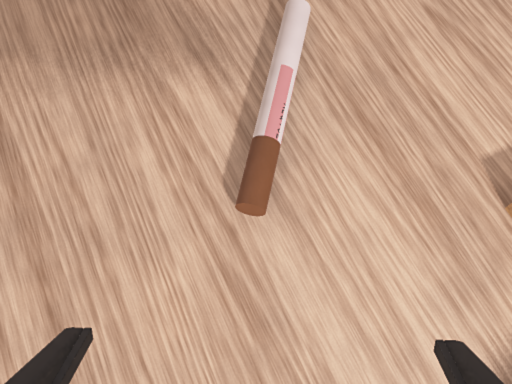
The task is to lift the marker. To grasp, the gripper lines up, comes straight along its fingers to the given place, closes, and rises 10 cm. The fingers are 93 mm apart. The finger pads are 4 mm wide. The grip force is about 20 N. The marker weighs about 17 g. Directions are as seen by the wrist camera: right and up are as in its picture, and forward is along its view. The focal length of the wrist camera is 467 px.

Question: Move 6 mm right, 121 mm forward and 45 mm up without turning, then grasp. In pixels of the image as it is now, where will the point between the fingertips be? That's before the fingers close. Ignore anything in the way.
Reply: (271, 182)

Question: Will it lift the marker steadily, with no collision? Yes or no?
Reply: Yes
